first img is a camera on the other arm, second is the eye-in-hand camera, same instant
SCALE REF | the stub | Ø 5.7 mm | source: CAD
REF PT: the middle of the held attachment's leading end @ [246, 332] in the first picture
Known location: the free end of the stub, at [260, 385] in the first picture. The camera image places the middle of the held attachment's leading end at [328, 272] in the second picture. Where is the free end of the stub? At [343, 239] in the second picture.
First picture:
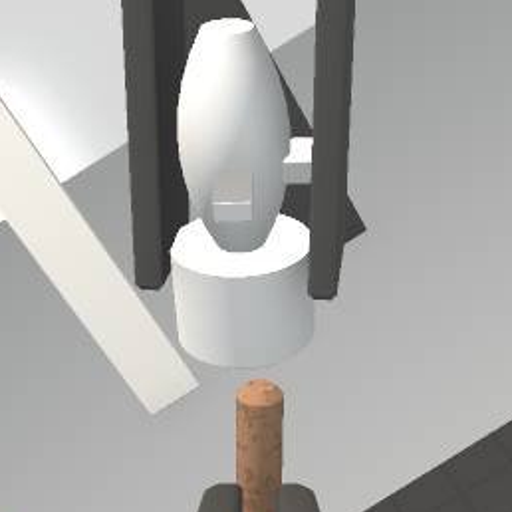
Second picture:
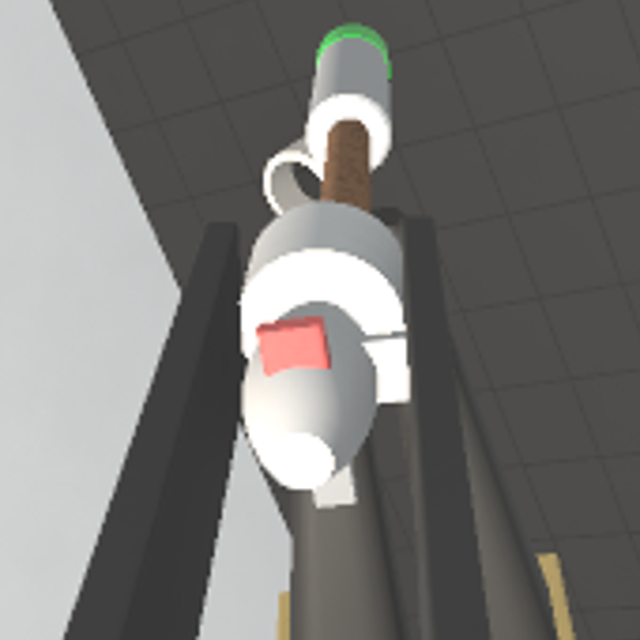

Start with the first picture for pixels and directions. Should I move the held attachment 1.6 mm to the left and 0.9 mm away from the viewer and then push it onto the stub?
Not yet. That move goes the wrong way. Tilt the held attachment's tail end 3 degrees to the right and 6 degrees away from the viewer, pivoting on its leading end. Move the held attachment 1.6 mm to the right and 0.9 mm away from the viewer. Then slide it straight on.
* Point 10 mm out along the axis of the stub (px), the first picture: [260, 309]
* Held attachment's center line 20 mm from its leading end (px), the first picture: [236, 171]
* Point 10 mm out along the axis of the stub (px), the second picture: [341, 269]
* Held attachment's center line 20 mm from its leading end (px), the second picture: [314, 369]
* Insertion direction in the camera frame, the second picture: [-0.03, -0.31, 0.95]
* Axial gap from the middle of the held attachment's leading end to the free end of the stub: 7.5 mm
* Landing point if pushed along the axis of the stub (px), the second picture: [329, 249]
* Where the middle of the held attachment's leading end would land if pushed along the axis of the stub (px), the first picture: [246, 389]
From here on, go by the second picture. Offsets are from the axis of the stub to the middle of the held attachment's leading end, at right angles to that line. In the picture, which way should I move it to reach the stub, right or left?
right
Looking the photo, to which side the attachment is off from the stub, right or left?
Left
